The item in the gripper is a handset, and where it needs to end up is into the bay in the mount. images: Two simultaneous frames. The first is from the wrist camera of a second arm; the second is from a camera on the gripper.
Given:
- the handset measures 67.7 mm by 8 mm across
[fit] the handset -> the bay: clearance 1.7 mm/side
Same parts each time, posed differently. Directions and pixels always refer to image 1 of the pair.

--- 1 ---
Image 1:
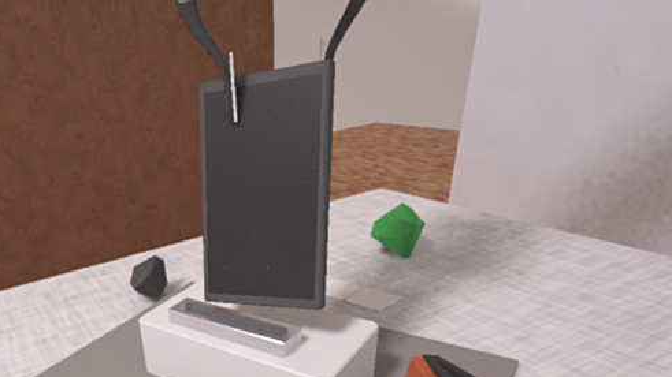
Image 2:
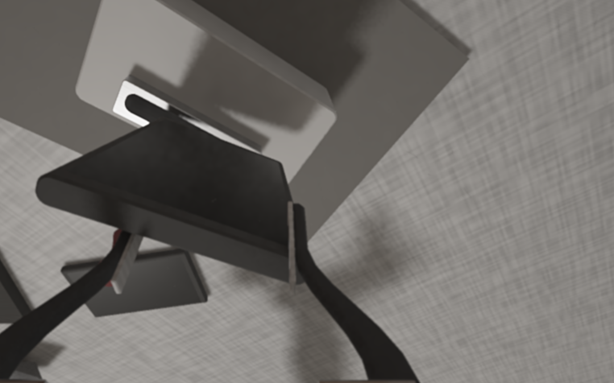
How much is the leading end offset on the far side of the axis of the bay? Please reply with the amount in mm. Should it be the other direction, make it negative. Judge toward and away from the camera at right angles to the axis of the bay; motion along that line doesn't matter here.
-4.0
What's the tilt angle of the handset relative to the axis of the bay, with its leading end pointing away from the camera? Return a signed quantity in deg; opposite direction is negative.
-16
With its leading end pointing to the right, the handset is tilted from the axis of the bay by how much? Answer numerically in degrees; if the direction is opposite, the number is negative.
-2
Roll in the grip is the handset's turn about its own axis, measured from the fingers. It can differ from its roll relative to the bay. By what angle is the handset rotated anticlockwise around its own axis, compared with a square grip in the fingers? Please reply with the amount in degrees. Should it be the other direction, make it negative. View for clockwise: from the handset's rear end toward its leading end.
-22
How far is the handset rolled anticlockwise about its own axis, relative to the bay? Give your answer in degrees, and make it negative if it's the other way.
9
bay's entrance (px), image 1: [230, 317]
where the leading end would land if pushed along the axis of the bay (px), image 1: [261, 319]

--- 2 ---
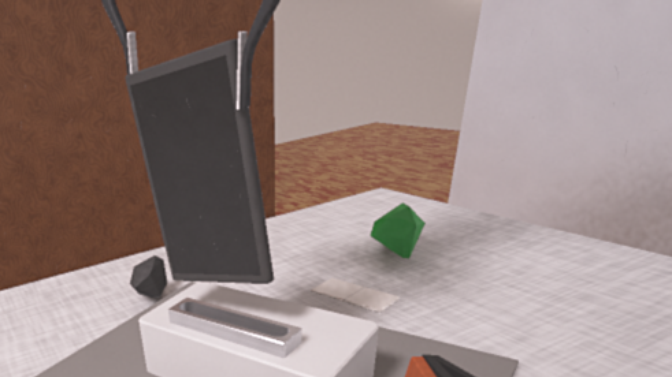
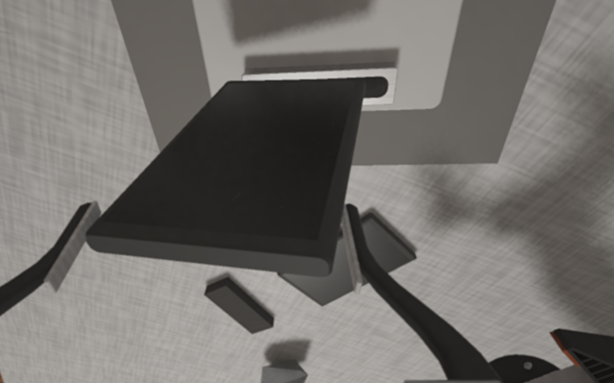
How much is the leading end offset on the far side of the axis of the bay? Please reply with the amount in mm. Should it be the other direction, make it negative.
13.8
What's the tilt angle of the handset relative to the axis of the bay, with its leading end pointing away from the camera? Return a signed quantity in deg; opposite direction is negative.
-6
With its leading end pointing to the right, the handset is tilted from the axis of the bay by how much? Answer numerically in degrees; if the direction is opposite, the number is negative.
7
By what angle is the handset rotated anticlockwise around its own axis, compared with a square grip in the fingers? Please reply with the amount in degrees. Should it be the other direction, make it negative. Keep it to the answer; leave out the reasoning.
7
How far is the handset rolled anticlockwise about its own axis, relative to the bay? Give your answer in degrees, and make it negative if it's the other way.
2
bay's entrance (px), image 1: [230, 317]
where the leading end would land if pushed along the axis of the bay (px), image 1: [221, 307]

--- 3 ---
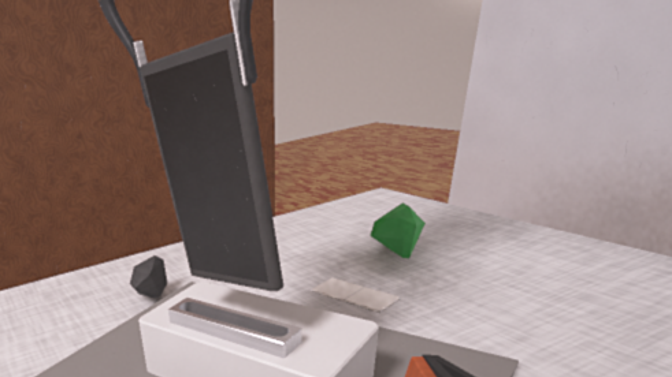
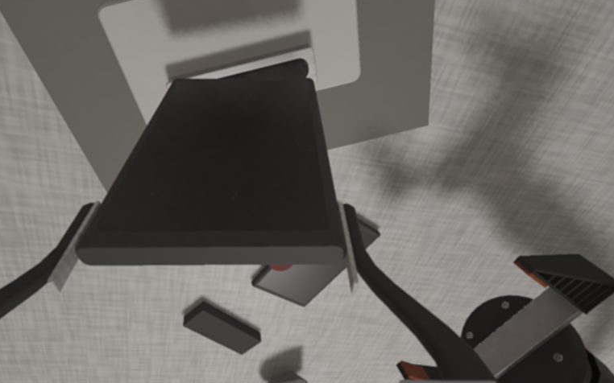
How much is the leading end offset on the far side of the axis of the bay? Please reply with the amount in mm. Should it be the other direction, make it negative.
4.0
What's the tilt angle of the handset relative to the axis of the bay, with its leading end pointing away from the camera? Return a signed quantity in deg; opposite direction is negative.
-3
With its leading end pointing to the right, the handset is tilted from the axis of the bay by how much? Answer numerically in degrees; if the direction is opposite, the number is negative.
8
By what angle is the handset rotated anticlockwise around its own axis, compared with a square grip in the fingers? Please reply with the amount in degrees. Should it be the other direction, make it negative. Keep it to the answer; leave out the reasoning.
1
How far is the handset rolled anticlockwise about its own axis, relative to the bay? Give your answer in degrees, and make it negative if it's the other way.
-11
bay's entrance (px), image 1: [230, 317]
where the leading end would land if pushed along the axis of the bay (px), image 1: [235, 314]

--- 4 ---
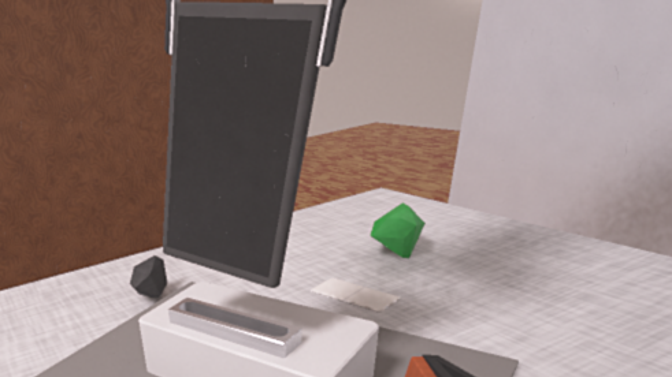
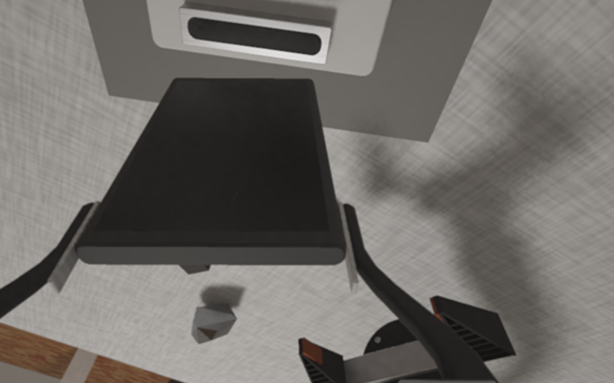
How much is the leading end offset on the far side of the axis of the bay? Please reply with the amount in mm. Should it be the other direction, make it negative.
-9.0
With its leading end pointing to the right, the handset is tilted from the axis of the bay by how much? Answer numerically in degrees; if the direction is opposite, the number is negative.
-10
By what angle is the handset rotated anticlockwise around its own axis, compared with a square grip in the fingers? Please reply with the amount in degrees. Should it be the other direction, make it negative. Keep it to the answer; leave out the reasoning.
0
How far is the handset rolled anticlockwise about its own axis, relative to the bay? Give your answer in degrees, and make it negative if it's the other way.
5
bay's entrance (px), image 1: [230, 317]
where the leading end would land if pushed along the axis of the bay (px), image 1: [221, 326]
